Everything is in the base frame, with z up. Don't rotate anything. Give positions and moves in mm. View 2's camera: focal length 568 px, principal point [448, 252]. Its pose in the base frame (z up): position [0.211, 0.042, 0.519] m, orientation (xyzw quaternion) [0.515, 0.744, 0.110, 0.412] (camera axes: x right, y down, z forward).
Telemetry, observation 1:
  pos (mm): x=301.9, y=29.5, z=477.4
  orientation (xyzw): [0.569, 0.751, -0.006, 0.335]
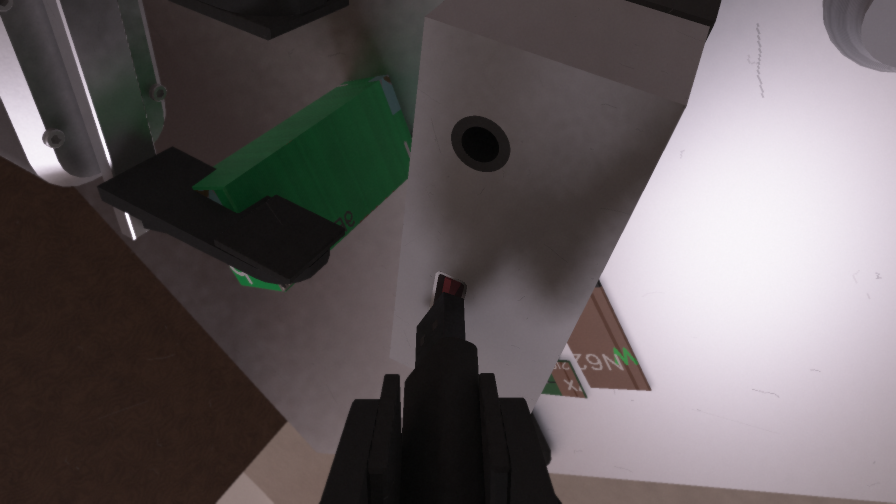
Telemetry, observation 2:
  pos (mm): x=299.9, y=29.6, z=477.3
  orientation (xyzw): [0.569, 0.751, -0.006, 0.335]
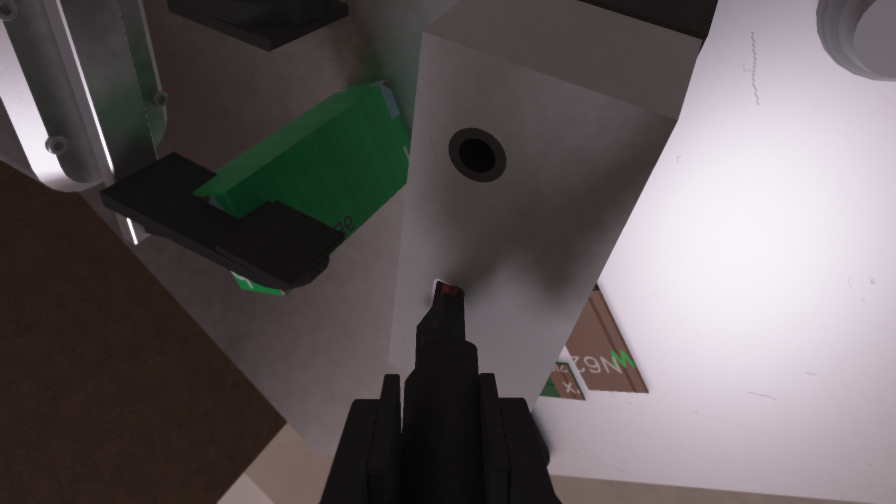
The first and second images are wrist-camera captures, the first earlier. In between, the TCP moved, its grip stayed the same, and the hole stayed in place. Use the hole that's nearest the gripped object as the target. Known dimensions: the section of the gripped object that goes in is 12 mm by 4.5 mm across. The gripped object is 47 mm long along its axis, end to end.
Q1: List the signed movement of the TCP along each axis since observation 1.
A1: x=-2.0, y=0.1, z=-0.1
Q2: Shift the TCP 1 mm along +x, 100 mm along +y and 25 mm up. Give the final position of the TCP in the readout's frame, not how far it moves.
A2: x=300.9, y=129.6, z=502.3
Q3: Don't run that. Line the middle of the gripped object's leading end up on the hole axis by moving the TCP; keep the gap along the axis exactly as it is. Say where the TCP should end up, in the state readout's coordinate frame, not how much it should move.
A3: x=299.8, y=29.9, z=477.3
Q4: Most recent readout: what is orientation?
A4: [0.569, 0.751, -0.006, 0.335]
